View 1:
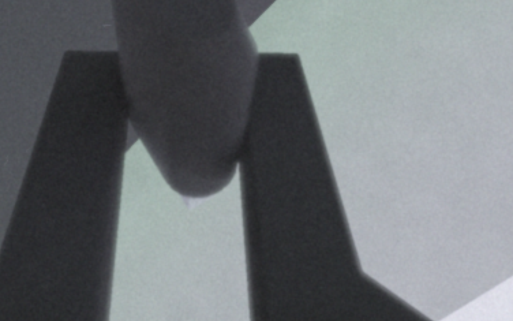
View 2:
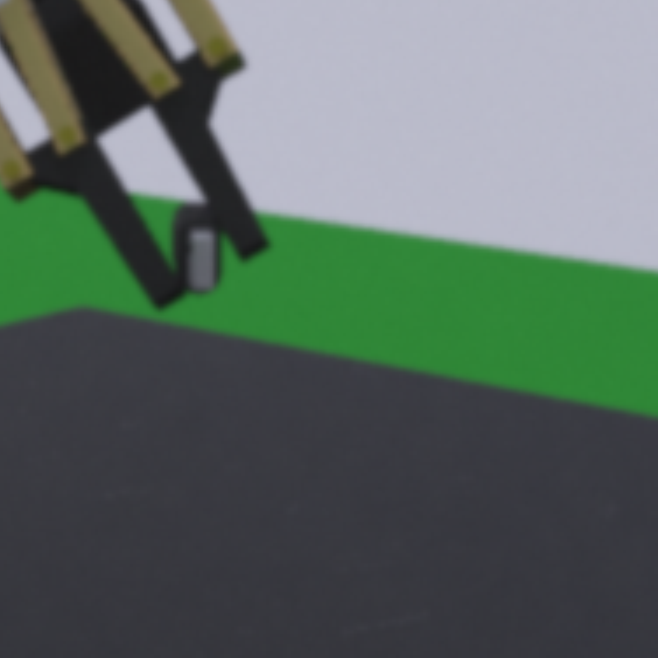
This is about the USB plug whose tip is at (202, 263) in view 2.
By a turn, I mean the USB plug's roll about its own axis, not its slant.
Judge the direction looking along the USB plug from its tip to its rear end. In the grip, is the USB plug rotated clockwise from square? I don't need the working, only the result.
Yes

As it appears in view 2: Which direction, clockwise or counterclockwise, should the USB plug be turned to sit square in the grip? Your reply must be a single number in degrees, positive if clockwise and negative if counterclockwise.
-31

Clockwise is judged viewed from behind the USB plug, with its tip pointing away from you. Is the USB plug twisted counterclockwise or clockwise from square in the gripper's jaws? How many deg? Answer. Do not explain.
Counterclockwise, 31°
